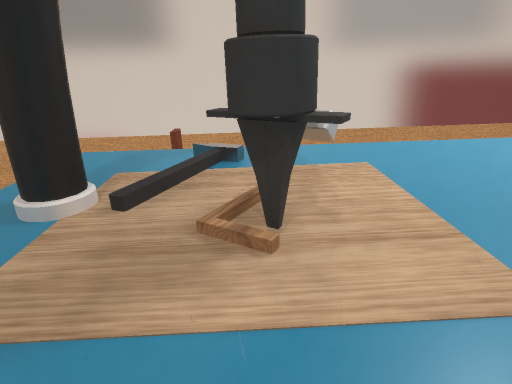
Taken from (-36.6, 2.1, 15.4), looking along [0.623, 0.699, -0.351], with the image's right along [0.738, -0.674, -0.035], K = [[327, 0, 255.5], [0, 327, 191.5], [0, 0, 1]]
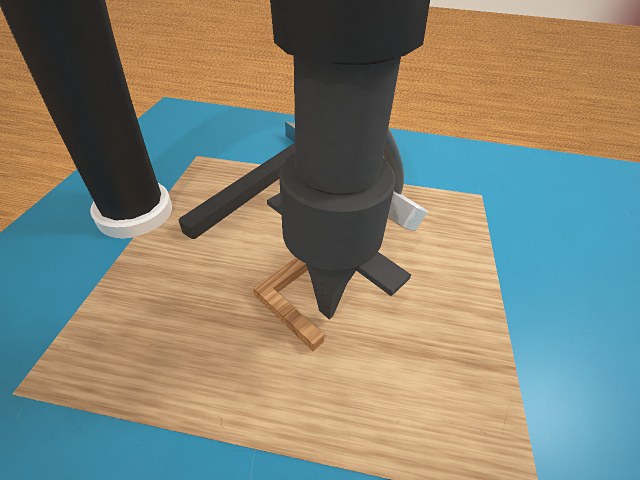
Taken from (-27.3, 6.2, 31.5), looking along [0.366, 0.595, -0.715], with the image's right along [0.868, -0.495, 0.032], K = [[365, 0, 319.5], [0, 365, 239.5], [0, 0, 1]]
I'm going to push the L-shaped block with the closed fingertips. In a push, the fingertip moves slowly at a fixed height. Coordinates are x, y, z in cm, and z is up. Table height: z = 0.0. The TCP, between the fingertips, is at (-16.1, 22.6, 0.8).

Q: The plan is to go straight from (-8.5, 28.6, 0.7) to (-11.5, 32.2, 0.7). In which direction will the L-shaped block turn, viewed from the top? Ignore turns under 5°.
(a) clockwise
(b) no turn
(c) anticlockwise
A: c
